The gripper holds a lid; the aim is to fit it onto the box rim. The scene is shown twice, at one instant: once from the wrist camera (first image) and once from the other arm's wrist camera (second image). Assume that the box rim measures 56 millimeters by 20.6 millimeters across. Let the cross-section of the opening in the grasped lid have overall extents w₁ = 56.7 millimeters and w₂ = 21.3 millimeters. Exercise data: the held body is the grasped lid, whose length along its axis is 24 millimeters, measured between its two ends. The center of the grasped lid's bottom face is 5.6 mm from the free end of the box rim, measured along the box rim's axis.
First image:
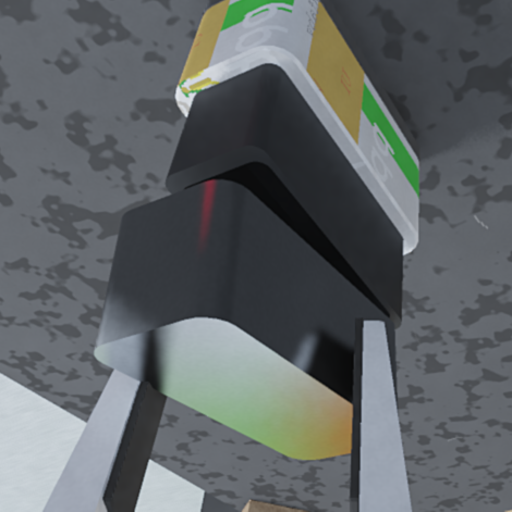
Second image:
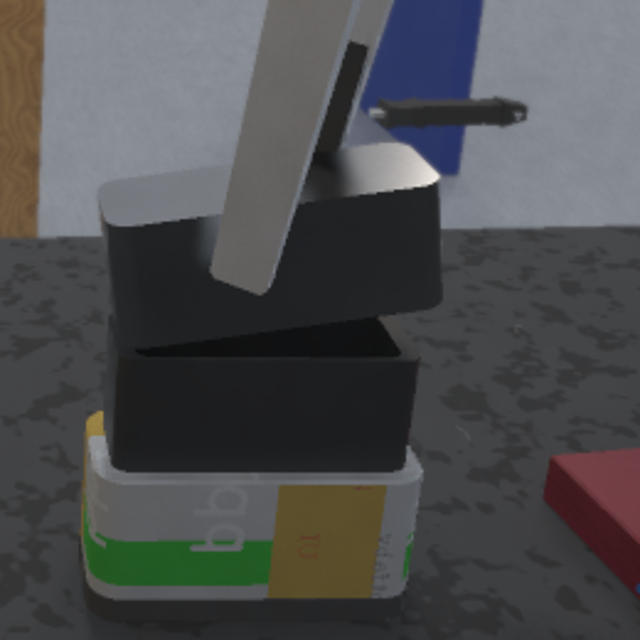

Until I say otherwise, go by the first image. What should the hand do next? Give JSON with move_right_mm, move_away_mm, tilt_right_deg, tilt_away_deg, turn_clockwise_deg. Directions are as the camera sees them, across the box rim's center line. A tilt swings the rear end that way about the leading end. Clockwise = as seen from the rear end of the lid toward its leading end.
{"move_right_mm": 3.2, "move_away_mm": 0.1, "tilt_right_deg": -5, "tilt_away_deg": -7, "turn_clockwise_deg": 0}
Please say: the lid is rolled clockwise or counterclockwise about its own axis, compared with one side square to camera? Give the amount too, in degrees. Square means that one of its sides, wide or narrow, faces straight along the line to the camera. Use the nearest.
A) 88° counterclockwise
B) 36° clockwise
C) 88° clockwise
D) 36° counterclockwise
D
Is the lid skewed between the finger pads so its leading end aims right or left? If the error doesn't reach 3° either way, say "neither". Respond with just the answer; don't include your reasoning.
neither
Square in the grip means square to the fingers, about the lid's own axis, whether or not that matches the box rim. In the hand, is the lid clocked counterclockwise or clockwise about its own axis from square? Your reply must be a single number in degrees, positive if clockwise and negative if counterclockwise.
-28
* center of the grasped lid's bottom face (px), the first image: [274, 280]
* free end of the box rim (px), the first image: [294, 260]
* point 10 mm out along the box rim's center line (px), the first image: [288, 302]
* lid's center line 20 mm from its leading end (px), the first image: [267, 380]
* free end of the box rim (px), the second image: [261, 334]
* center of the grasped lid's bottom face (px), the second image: [271, 302]
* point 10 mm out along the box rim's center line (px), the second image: [265, 286]
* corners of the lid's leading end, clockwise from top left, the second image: [107, 297], [408, 255], [450, 307], [122, 353]
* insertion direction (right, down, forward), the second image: [-0.03, 0.94, 0.34]
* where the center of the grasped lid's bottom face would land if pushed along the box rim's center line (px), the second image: [269, 328]
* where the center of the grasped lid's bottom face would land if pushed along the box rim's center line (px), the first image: [278, 257]
